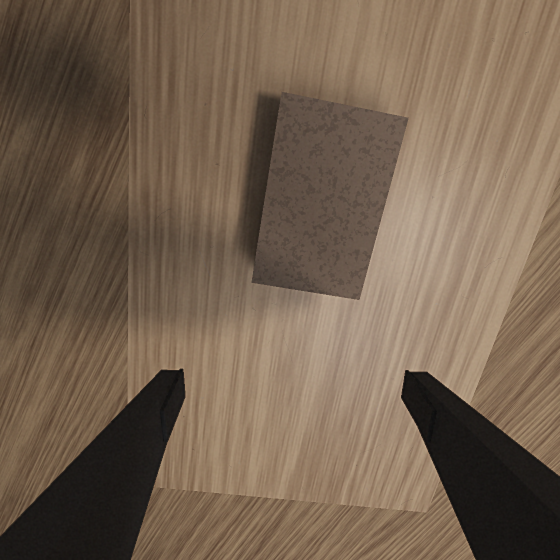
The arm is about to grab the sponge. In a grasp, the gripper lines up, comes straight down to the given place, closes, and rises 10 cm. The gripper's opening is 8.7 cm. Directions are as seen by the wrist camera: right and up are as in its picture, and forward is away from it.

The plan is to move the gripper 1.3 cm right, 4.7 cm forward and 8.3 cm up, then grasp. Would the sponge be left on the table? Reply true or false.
false
